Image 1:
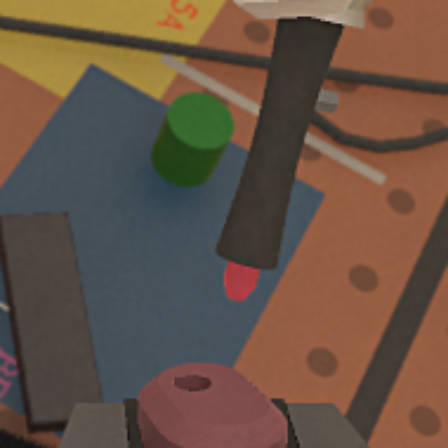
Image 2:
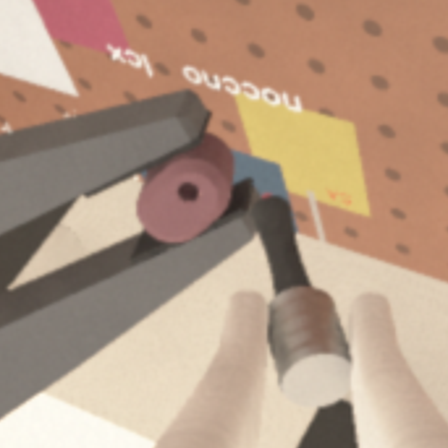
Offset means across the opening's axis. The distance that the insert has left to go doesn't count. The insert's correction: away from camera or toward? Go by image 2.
Away from the camera.

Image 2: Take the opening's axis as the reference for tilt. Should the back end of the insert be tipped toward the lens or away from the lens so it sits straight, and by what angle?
Toward the lens, 8°

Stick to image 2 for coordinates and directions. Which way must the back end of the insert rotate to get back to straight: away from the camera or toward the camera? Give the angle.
Toward the camera, 8°

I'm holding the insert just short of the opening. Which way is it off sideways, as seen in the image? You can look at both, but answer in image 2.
Right.

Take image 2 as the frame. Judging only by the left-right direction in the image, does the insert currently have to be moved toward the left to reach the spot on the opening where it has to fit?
Yes

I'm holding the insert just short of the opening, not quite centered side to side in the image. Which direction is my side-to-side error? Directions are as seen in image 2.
Rightward.

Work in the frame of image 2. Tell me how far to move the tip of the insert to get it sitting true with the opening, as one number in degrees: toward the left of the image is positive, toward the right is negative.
-12°
